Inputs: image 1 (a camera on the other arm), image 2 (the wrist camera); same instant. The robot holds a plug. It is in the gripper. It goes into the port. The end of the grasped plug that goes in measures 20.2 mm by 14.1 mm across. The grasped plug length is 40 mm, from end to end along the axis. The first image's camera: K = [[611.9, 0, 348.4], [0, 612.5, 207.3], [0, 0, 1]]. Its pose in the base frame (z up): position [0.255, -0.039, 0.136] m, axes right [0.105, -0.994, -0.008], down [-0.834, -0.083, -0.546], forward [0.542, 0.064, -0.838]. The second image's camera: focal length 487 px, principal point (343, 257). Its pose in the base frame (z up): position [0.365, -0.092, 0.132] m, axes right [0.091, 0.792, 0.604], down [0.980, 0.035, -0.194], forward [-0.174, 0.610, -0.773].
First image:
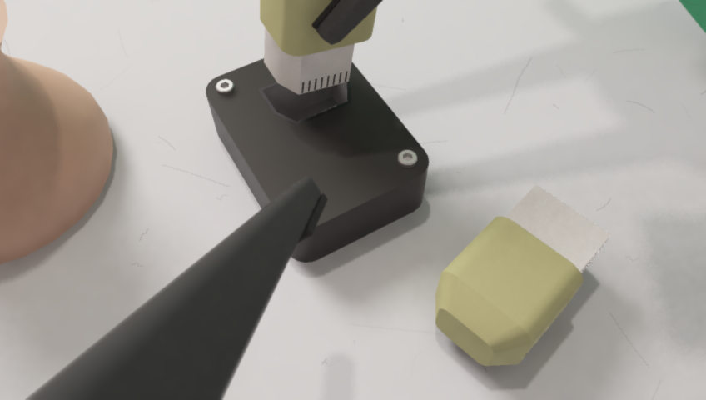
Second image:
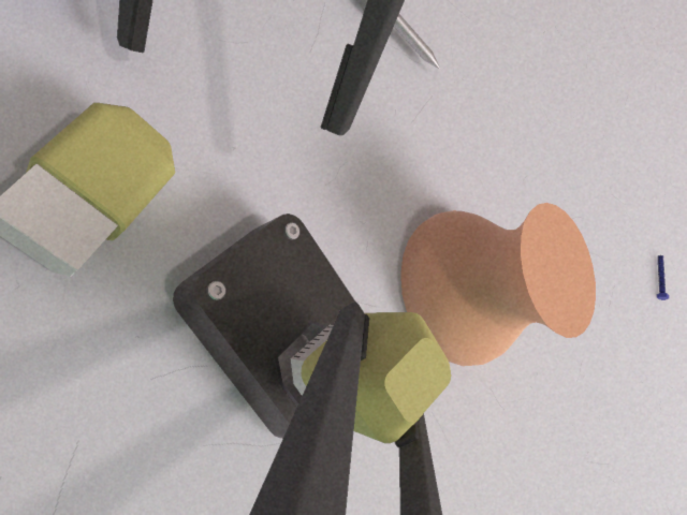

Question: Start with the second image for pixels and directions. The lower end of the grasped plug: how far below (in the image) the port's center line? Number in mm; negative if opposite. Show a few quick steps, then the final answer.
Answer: Tip at (324, 362), port at (310, 360)
Gap along the axis ≈ 7.7 mm
Pushed straight in, it lands at (308, 363)
Its miss has a component of 2.4 px toward the bottom of the picture
Scale that way ≈ 3.66 px/mm
Offset = 2.4 / 3.66 = 0.7 mm
Answer: +0.7
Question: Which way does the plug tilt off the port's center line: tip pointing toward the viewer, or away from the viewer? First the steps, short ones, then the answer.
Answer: Tip at (324, 362)
30 mm back along its center line: (390, 374)
If it were straight, that would be at (402, 358)
The difference has a component of 12.5 px toward the viewer
At about 3.39 px/mm, that's 12.5 / 3.39 = 3.7 mm
Its tail end leans asin(3.7 / 30) = 7° that way, so its tip points away from the viewer
Answer: Away
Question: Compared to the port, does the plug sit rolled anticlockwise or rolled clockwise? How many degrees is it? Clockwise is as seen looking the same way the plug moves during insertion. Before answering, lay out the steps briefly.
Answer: Across its tip, its midline runs from (296, 387) to (350, 338)
Matched to the port, that would run from (296, 388) to (349, 337)
So it's rolled about 2° clockwise
Answer: Clockwise, 2 degrees
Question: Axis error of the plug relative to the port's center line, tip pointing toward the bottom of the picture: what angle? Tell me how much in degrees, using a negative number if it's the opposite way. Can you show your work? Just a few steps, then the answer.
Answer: Tip at (324, 362)
30 mm back along its center line: (390, 374)
If it were straight, that would be at (402, 358)
The difference has a component of 14.6 px toward the bottom of the picture
At about 4.75 px/mm, that's 14.6 / 4.75 = 3.1 mm
Its tail end leans asin(3.1 / 30) = 6° that way, so its tip points toward the top of the picture
Answer: -6
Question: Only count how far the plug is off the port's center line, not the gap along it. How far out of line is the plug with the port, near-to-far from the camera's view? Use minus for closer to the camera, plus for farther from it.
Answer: -0.8 mm
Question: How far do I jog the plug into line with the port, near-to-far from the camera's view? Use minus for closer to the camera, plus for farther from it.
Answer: +0.8 mm
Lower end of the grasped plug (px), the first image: (311, 71)
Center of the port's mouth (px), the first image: (309, 93)
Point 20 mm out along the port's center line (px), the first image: (304, 35)
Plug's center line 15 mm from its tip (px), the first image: (316, 22)
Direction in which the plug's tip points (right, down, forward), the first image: [-0.13, 0.61, 0.78]
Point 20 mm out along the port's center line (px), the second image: (355, 358)
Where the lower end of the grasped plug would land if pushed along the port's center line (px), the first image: (313, 92)
